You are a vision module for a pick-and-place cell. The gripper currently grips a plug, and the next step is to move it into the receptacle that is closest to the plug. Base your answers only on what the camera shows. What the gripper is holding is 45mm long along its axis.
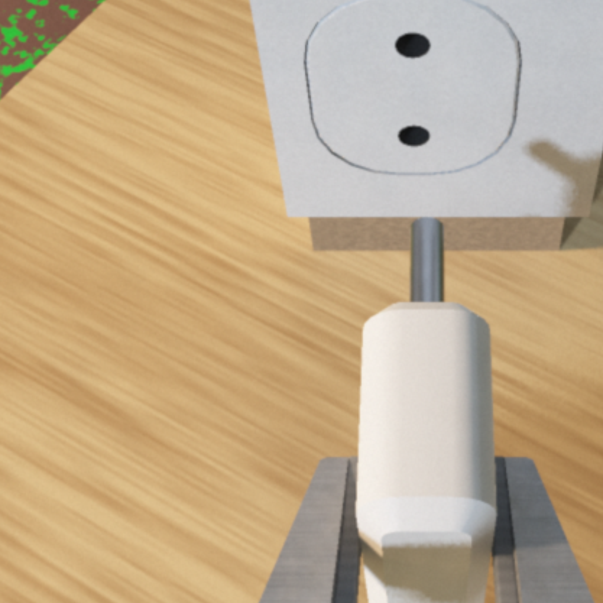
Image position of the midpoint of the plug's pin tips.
(427, 265)
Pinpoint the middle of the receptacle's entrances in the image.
(413, 93)
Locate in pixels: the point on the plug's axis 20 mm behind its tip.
(426, 396)
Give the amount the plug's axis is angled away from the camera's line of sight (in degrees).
56.1
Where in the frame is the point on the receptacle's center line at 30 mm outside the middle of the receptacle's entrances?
(411, 264)
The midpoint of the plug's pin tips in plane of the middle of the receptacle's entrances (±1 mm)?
No
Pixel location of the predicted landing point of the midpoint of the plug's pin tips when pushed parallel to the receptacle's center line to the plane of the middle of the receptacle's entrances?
(427, 119)
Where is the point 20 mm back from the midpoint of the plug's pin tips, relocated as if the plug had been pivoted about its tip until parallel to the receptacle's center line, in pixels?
(427, 395)
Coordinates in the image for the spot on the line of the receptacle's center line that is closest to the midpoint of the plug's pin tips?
(411, 240)
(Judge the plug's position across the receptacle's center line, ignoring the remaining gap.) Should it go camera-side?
Yes.
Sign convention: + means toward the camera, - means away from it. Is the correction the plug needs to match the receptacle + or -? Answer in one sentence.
The correction is +.
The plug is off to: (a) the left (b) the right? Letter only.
b
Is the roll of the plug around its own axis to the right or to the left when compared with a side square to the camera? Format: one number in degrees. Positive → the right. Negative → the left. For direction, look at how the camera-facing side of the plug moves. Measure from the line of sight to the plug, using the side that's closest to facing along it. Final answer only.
0.0
